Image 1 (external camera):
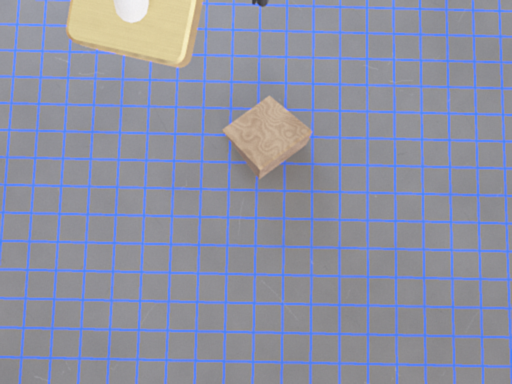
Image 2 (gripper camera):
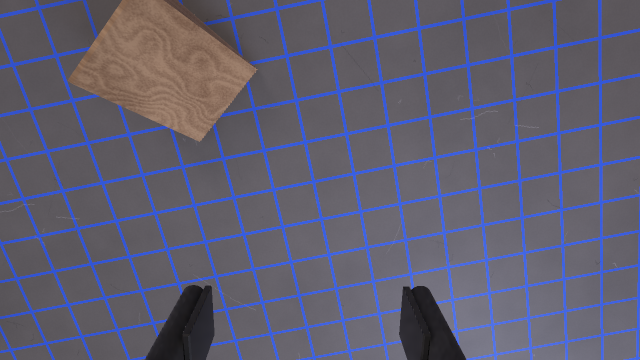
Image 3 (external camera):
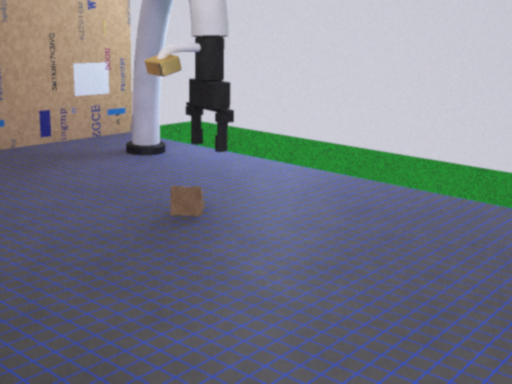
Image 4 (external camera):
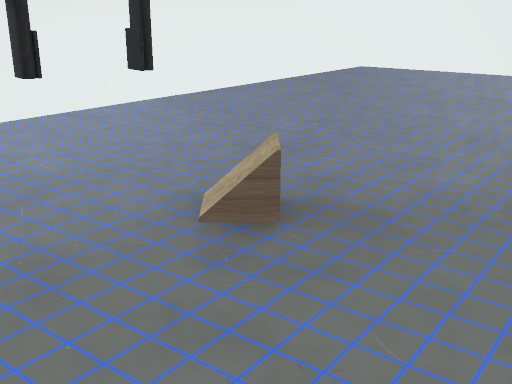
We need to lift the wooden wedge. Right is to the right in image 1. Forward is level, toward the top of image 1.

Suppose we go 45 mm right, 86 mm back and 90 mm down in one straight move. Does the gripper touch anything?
Yes.
